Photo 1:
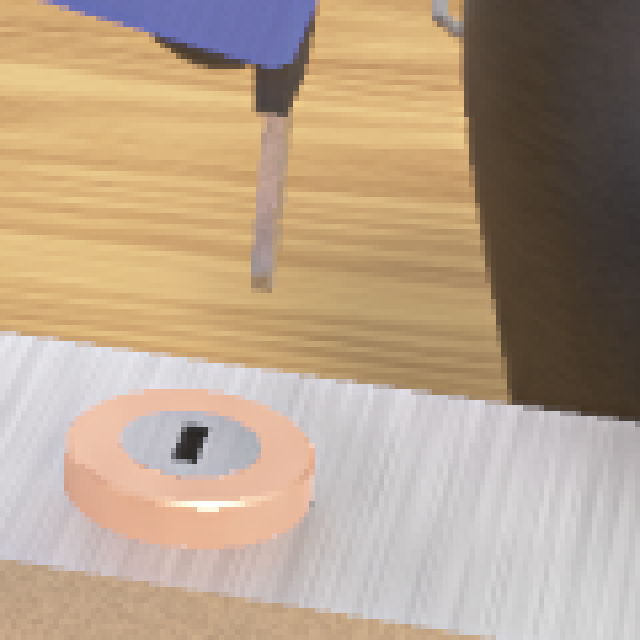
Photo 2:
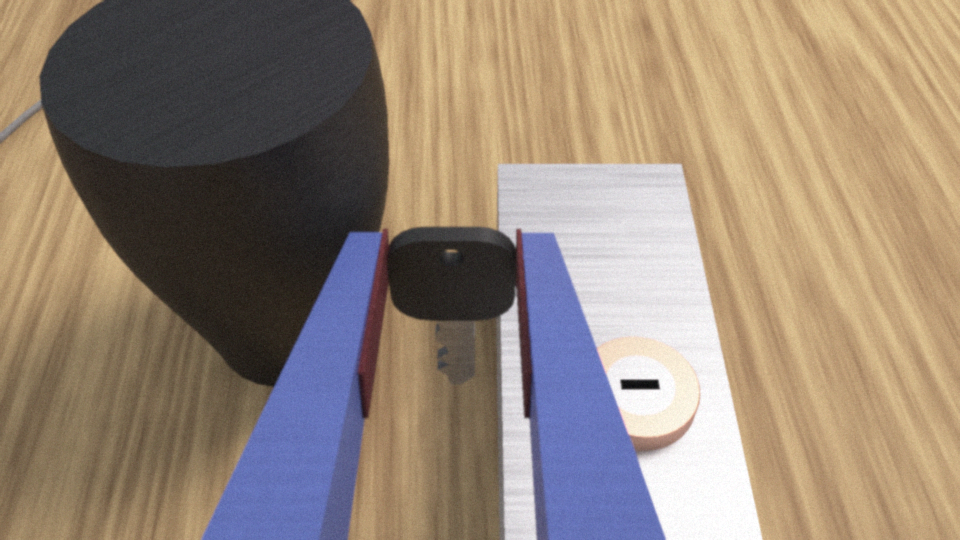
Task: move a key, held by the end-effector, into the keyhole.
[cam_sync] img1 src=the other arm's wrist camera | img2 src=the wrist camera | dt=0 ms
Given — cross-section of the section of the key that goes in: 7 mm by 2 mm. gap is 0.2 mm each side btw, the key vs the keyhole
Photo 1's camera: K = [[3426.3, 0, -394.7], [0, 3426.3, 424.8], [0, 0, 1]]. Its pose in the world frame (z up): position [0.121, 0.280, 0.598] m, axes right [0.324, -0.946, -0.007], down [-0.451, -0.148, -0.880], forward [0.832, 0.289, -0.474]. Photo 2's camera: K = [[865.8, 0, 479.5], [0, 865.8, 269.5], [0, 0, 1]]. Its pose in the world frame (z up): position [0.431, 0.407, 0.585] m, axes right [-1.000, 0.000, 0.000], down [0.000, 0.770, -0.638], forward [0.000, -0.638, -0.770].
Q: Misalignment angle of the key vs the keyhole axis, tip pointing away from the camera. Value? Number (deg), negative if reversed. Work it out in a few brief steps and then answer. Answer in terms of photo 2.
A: If it were straight, the key would be seen about 32° from end-on
It's seen about 32° from end-on
Its upper end leans 32 - 32 = 0°
Answer: 0
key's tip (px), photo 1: [262, 287]
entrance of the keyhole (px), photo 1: [190, 443]
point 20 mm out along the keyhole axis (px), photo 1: [207, 247]
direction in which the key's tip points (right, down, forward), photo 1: [0.01, 0.88, 0.47]
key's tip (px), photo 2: [456, 379]
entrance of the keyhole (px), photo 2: [640, 384]
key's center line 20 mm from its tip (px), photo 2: [454, 316]
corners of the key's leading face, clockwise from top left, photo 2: [451, 375], [462, 375], [462, 384], [450, 384]
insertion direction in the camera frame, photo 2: [0.00, 0.64, 0.77]
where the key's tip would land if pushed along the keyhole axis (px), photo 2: [456, 380]
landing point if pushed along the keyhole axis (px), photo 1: [262, 288]
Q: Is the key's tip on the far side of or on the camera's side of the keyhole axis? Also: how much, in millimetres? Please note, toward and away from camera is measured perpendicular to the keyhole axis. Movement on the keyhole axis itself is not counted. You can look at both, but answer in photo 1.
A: 34.1 mm to the far side
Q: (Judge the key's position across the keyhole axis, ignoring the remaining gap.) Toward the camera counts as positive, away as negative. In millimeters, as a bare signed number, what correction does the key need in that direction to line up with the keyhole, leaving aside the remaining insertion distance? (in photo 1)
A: 34.1
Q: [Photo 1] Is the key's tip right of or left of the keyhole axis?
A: right
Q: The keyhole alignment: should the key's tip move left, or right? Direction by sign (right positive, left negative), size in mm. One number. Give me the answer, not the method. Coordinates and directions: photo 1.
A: -5.5
